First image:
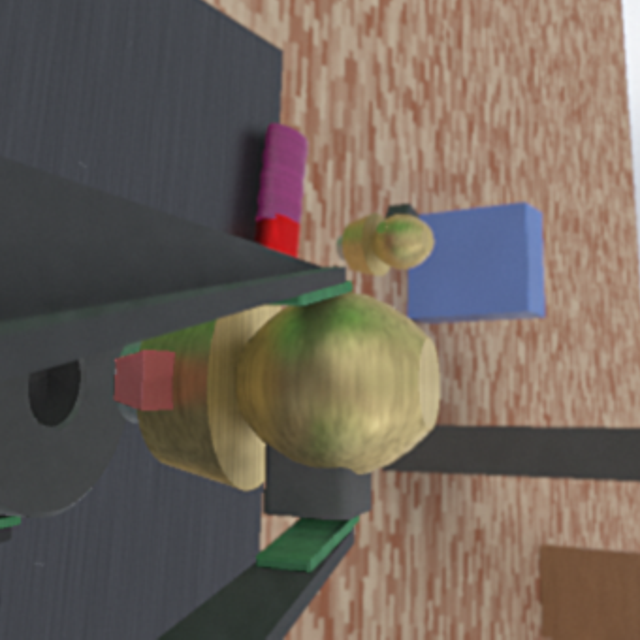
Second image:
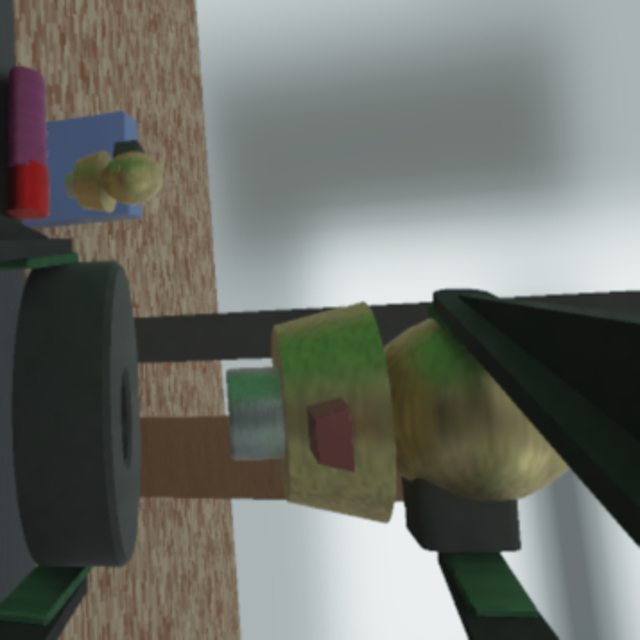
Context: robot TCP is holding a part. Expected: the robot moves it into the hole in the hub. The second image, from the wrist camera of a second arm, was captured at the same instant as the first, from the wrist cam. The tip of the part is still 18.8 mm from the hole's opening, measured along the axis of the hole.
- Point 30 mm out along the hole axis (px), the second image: (291, 415)
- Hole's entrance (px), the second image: (126, 417)
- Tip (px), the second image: (228, 413)
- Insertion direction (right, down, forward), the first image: [-0.94, 0.04, 0.34]
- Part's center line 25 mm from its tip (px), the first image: (252, 381)
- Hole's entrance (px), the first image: (58, 381)
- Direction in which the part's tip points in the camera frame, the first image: [-0.94, 0.06, 0.33]
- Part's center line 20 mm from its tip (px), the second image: (342, 410)
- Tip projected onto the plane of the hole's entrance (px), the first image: (53, 377)
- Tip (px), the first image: (135, 380)
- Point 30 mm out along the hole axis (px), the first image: (190, 385)
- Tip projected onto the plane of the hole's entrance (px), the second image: (125, 414)
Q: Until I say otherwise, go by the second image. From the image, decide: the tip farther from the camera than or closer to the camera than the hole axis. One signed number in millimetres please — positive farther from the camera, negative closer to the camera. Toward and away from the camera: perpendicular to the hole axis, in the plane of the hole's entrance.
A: -1.8
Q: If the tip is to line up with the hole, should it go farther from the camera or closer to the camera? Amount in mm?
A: 1.8 mm farther
